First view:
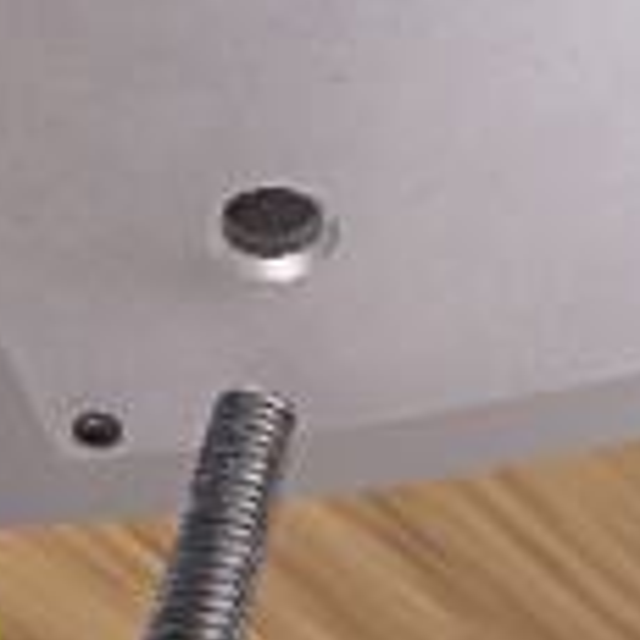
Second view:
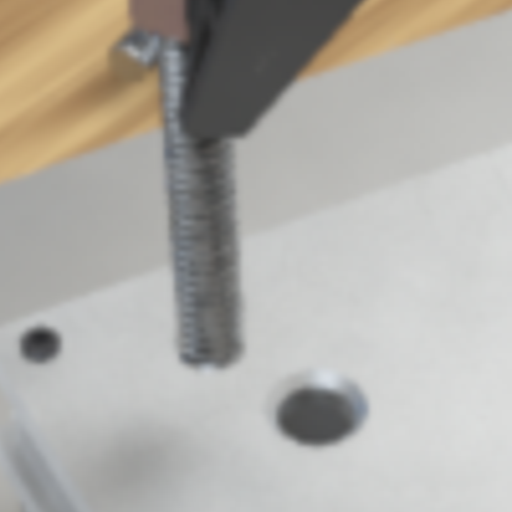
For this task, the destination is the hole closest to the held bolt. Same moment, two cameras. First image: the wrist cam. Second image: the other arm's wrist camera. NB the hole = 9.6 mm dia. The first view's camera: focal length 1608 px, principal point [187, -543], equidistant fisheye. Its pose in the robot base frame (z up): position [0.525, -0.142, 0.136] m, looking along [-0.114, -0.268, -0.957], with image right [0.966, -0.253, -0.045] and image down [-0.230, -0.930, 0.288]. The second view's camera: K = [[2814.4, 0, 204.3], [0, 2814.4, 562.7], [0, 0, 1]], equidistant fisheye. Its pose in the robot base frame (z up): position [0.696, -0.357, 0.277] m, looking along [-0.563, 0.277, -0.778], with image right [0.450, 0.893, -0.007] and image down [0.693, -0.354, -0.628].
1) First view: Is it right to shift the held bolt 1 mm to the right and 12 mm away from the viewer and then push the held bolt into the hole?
Not yet. That move goes the wrong way. Tilt the held bolt's back end 10 degrees to the right, pivoting on its tip. Shift the held bolt 1 mm to the right and 12 mm toward the viewer. Then push it straight in.
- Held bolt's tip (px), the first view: [257, 410]
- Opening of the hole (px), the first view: [271, 234]
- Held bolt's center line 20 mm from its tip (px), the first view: [209, 582]
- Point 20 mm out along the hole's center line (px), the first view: [270, 396]
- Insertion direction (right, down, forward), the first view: [0.04, -0.29, 0.96]
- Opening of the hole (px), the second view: [316, 407]
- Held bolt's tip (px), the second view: [211, 353]
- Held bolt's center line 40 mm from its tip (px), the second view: [194, 55]
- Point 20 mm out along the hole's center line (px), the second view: [320, 290]
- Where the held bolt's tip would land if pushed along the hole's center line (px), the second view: [212, 419]
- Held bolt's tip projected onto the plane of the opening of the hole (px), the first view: [258, 322]
